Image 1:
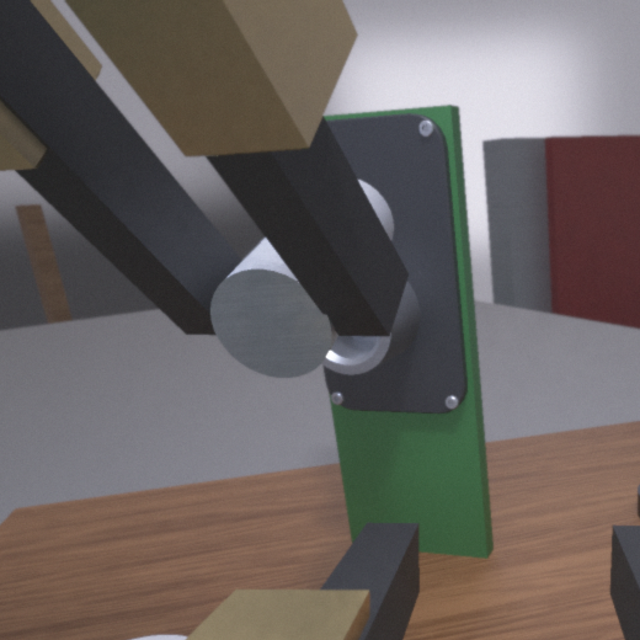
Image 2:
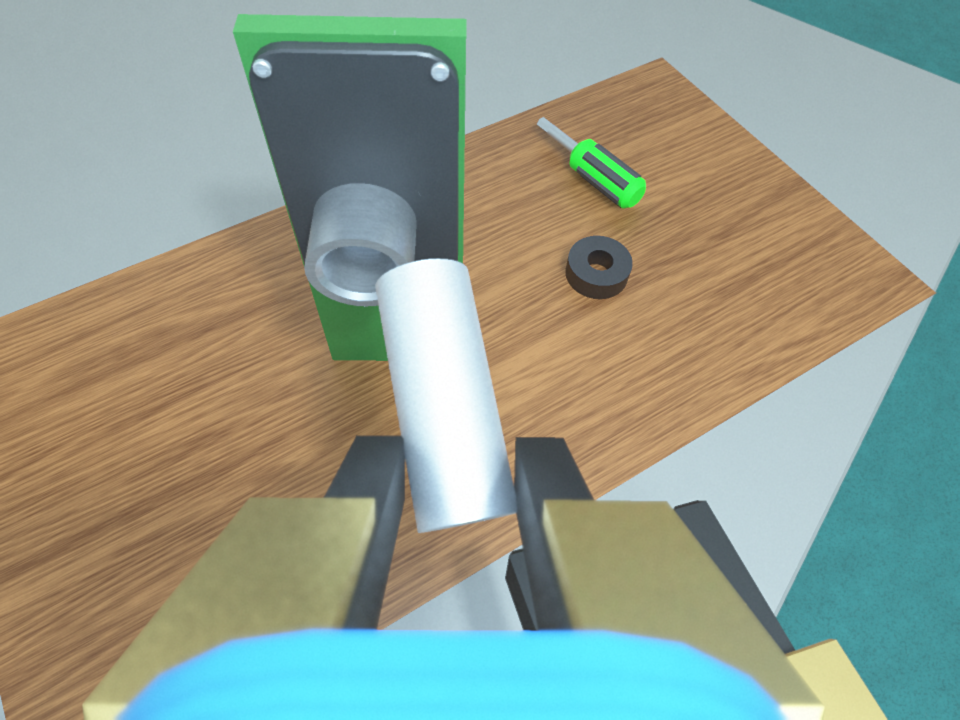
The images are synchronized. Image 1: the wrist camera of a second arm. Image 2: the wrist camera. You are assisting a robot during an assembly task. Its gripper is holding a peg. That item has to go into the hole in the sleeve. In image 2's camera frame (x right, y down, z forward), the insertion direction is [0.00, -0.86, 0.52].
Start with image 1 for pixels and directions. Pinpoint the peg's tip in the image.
[349, 222]

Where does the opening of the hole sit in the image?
[343, 323]

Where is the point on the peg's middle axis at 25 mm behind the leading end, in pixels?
[326, 253]

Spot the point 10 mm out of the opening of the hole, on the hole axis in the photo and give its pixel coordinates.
[328, 329]

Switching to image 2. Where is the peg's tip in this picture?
[422, 279]

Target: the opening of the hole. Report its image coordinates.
[359, 274]

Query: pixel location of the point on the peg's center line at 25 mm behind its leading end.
[438, 362]

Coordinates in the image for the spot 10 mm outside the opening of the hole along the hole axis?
[356, 297]

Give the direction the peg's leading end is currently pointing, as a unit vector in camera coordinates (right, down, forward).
[-0.20, -0.95, 0.26]

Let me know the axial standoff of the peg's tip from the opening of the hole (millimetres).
30.3

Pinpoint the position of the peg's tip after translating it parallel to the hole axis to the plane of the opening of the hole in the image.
[426, 201]

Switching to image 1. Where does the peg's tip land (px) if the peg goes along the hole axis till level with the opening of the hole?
[393, 215]

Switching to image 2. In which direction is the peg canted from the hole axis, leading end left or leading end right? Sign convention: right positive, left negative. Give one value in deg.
-14

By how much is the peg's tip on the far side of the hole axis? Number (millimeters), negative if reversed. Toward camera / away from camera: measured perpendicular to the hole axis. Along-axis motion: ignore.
-39.8

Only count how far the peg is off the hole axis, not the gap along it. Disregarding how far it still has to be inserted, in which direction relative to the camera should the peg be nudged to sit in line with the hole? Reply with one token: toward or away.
away

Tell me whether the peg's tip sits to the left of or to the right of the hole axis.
right

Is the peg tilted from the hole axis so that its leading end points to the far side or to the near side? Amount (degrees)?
14° to the near side
